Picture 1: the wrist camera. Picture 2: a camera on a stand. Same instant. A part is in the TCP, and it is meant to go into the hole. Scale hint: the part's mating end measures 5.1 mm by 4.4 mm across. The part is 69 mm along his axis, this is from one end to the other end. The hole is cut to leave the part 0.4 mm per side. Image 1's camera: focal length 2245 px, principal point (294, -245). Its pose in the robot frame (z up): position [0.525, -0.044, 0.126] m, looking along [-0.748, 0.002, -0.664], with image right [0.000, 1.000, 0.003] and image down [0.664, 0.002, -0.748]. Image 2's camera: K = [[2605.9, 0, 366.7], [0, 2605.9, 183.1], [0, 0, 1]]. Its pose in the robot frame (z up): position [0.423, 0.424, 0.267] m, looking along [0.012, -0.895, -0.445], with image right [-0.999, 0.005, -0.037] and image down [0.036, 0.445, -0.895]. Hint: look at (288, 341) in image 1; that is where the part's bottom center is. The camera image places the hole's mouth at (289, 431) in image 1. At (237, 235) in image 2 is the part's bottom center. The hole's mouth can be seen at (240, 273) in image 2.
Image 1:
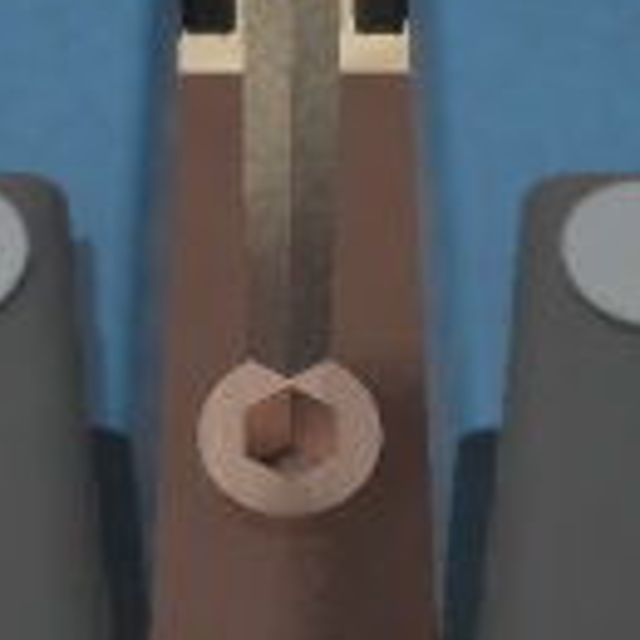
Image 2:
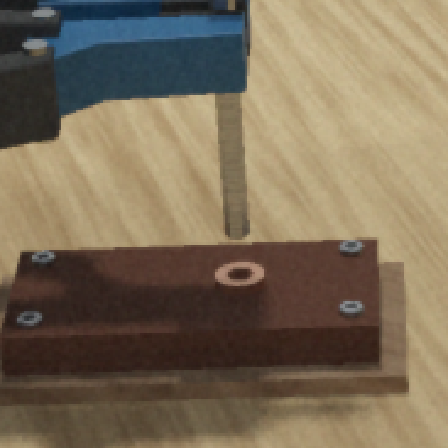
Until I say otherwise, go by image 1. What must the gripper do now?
It's lined up and straight, so guide it straight in.
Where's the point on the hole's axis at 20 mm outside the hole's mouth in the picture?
(290, 212)
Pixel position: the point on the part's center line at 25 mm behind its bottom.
(291, 27)
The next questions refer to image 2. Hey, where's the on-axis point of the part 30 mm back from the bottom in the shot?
(228, 101)
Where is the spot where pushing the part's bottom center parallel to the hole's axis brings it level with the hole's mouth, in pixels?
(240, 273)
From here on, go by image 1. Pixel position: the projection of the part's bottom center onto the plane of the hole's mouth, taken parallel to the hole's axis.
(288, 431)
